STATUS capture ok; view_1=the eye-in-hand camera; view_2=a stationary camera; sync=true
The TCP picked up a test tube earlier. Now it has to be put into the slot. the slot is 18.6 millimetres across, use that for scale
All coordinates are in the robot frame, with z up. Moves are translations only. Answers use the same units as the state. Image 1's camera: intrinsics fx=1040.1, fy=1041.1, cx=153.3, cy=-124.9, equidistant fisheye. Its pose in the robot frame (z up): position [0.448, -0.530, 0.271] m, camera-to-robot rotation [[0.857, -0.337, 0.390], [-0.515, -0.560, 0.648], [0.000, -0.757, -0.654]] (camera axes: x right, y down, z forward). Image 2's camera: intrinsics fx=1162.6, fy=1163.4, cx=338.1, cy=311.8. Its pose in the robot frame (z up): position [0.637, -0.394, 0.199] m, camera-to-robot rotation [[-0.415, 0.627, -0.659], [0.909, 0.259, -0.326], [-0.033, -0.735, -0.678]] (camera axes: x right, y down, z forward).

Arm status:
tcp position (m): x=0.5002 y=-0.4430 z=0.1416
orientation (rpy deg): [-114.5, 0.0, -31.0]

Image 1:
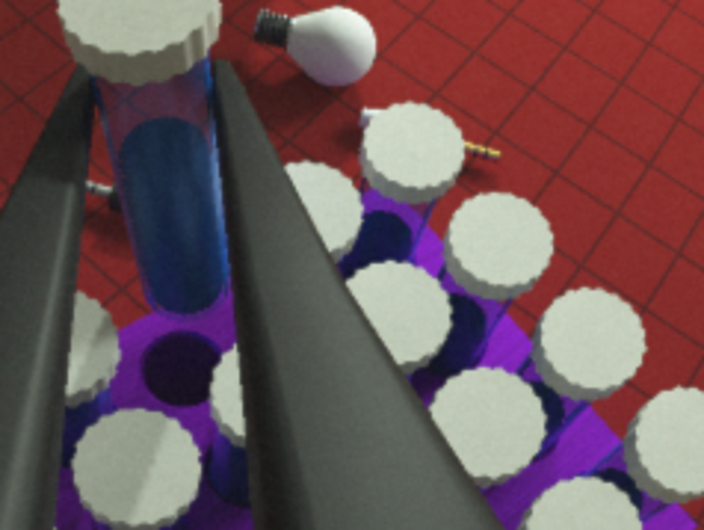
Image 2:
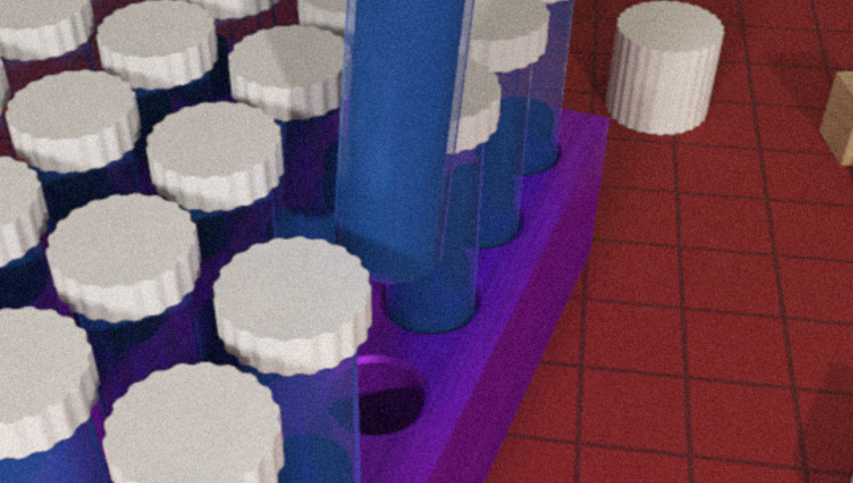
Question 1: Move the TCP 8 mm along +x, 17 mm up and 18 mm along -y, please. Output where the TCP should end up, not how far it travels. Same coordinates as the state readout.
x=0.5082 y=-0.4610 z=0.1586

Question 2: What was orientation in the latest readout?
[-114.5, 0.0, -31.0]

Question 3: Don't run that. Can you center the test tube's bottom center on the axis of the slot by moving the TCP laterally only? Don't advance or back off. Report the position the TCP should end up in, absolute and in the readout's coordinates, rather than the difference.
x=0.4982 y=-0.4465 z=0.1416
